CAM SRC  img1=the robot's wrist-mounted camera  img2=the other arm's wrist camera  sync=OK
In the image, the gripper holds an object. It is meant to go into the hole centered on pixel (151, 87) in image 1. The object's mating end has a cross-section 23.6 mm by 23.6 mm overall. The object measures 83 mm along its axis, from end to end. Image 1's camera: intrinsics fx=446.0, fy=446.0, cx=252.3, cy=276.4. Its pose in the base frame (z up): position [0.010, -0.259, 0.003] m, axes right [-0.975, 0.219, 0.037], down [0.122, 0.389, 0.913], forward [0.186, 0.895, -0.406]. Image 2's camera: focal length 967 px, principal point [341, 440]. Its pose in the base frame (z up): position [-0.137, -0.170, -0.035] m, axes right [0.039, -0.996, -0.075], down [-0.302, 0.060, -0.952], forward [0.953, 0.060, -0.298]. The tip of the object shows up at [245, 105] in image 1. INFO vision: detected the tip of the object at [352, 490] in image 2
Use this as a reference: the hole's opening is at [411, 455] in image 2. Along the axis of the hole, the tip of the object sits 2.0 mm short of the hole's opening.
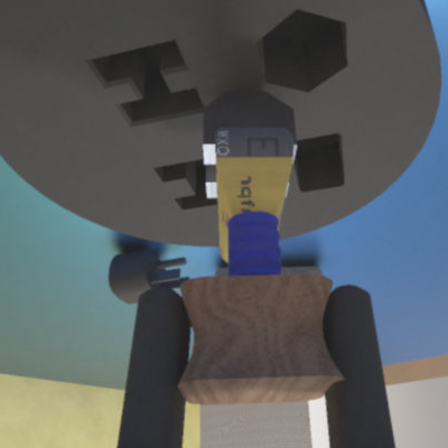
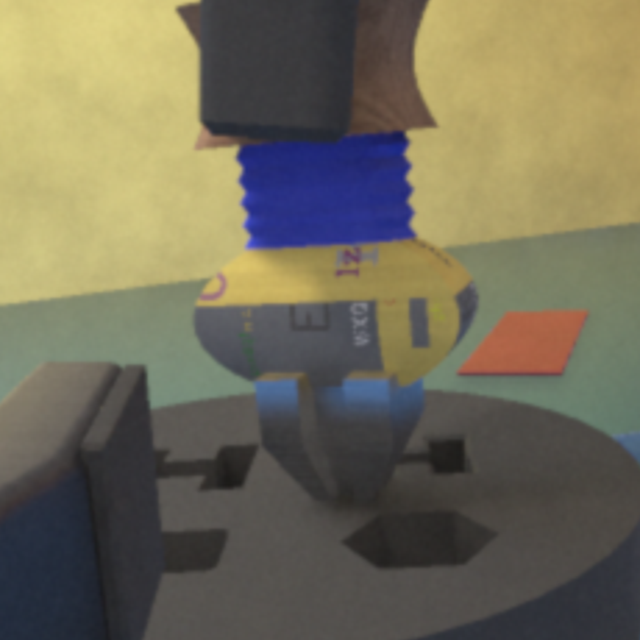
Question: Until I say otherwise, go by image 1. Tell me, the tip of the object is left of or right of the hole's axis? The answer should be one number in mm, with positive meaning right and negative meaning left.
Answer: 27.3
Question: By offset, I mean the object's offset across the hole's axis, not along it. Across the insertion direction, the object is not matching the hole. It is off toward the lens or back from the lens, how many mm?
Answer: Back from the lens, 2.4 mm.
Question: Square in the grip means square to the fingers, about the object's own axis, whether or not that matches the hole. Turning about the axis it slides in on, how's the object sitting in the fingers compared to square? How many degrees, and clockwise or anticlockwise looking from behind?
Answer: 3 degrees clockwise
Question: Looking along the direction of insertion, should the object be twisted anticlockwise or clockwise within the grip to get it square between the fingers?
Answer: anticlockwise
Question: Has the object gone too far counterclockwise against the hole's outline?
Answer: No
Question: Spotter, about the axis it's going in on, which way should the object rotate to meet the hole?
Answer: Counterclockwise
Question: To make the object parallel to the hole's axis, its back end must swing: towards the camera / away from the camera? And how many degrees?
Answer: towards, 1 degree
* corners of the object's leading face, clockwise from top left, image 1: [226, 90], [265, 91], [262, 119], [226, 119]
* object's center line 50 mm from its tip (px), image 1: [252, 257]
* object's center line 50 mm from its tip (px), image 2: [327, 215]
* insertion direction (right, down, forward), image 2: [0.07, 0.95, 0.30]
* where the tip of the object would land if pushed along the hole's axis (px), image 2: [353, 501]
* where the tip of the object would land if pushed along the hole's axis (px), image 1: [245, 100]
